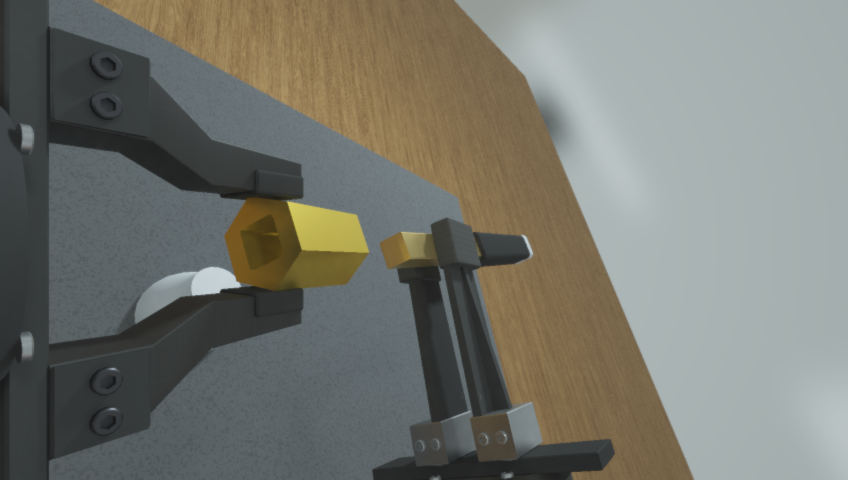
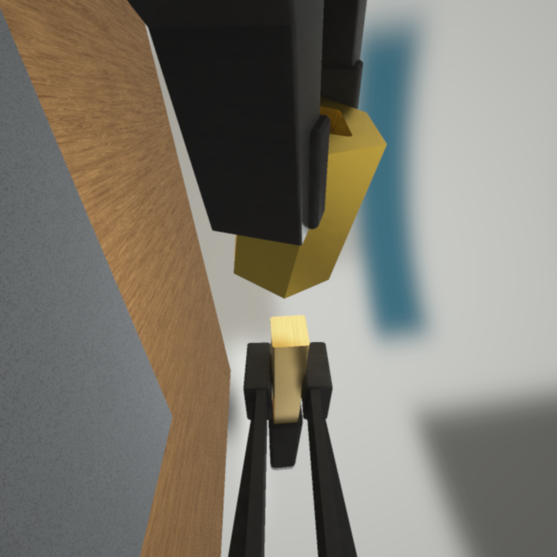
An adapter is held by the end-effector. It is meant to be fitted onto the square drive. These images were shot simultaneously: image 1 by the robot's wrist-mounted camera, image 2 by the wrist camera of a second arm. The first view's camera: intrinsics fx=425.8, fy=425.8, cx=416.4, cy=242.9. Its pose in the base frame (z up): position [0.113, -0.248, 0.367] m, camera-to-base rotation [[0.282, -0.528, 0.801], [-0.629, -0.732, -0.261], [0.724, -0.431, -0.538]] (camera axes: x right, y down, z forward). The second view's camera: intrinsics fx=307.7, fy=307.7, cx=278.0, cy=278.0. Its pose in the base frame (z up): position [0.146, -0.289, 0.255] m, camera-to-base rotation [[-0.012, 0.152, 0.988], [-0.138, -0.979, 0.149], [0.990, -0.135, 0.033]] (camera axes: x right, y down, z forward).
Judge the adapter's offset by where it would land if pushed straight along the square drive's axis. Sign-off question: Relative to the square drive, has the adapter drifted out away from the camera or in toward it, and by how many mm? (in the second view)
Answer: Out away from the camera, 3 mm
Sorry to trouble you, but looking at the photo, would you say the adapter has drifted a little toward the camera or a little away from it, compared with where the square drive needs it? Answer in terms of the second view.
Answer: away
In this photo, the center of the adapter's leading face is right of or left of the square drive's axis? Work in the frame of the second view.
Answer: Left
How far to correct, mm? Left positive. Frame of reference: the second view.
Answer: -4 mm
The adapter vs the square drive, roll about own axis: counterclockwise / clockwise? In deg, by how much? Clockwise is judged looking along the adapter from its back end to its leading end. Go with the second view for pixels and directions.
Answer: Clockwise, 1°
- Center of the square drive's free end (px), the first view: (394, 250)
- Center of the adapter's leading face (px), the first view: (335, 246)
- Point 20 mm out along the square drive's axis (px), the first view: (364, 250)
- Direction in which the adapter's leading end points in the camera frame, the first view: [0.39, 0.04, 0.92]
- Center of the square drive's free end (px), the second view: (289, 330)
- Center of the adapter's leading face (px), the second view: (280, 257)
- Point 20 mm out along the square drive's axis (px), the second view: (291, 293)
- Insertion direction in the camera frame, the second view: [-0.01, 0.69, 0.73]
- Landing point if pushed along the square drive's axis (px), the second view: (279, 324)
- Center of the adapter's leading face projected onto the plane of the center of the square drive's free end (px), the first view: (386, 247)
